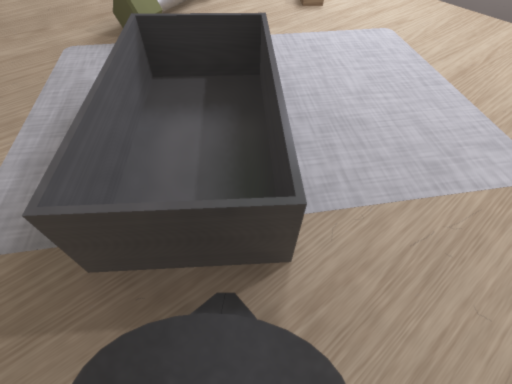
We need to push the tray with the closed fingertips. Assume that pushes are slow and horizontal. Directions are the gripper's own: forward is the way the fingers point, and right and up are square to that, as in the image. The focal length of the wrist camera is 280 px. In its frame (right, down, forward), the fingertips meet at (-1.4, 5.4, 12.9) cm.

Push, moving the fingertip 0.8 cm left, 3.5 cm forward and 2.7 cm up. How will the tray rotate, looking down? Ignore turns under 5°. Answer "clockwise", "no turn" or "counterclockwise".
no turn
